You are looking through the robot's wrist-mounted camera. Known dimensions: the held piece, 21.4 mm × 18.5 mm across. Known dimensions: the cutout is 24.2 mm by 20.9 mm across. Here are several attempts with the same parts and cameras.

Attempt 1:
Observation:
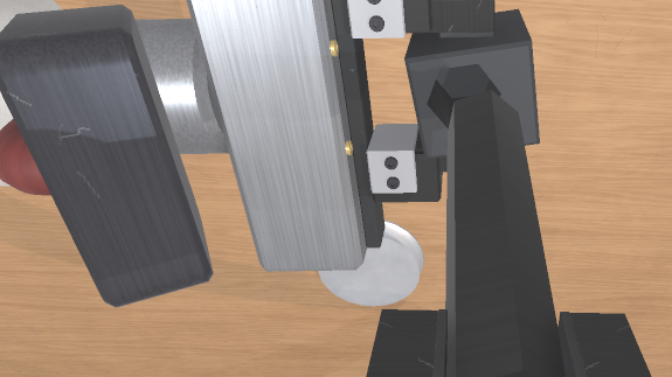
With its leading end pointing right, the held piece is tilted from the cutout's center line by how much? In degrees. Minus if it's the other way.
-0.3

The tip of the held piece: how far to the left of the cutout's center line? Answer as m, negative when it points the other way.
-0.0053

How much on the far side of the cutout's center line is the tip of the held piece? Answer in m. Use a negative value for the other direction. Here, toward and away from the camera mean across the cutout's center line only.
-0.0004
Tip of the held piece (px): (482, 123)
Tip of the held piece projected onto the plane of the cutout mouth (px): (480, 96)

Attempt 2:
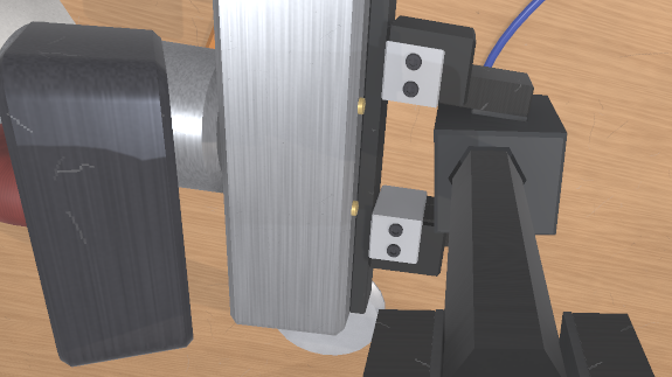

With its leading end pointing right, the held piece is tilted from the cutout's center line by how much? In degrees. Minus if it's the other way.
0.0

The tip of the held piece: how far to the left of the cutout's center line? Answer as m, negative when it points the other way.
0.0000

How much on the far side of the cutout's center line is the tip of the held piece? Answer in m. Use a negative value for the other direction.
0.0000
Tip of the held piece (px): (487, 179)
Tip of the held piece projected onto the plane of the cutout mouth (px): (487, 179)

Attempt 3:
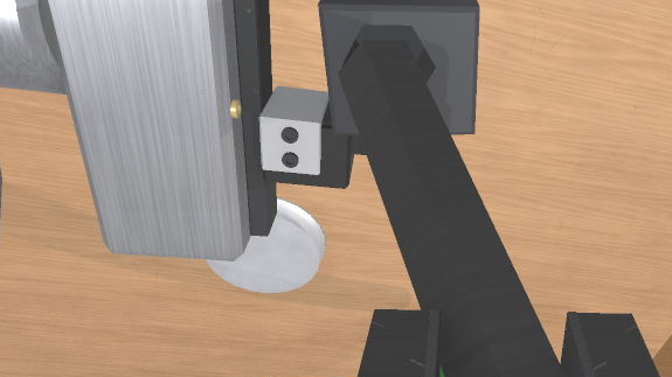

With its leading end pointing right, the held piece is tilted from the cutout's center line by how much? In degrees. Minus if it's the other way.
-19.0

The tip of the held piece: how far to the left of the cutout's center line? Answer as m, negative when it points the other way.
+0.0021
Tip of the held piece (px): (380, 72)
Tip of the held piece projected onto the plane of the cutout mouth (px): (380, 66)

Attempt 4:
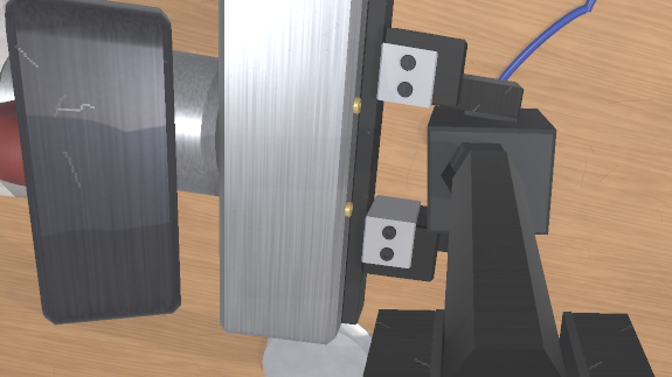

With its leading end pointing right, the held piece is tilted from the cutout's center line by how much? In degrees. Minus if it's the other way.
+0.5

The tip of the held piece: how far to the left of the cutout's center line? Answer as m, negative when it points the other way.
-0.0023

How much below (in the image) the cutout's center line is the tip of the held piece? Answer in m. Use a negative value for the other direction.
0.0000
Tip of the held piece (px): (487, 179)
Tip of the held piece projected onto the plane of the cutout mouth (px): (486, 176)

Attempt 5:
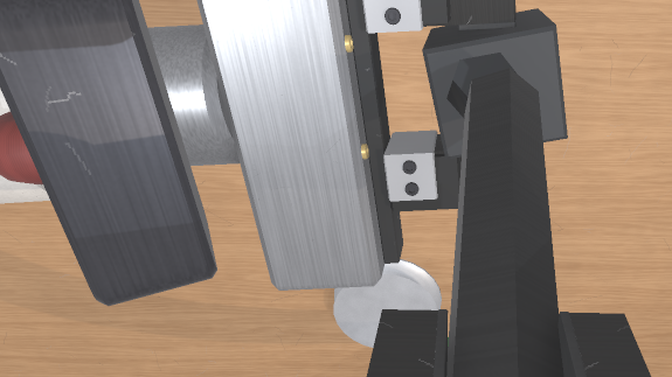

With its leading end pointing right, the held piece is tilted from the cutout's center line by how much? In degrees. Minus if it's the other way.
+2.4

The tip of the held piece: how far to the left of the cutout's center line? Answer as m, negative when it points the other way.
-0.0038

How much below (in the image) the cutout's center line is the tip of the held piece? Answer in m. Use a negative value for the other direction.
-0.0006
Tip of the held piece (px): (501, 102)
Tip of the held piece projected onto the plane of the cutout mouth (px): (498, 89)

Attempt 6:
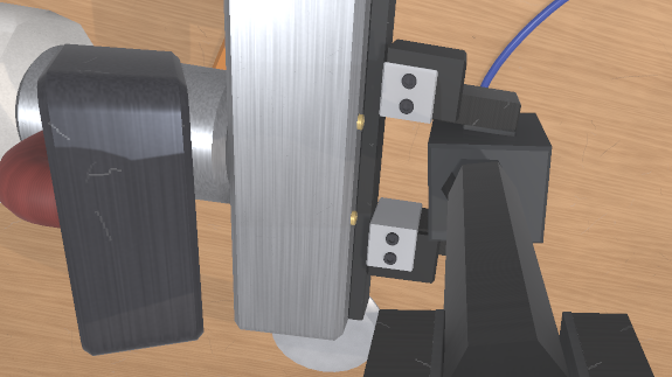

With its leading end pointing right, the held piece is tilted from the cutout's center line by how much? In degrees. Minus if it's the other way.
-1.0

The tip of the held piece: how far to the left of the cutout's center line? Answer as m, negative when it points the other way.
-0.0014

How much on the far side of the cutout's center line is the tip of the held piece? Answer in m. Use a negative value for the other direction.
-0.0030
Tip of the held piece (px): (482, 191)
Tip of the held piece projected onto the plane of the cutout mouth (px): (481, 181)
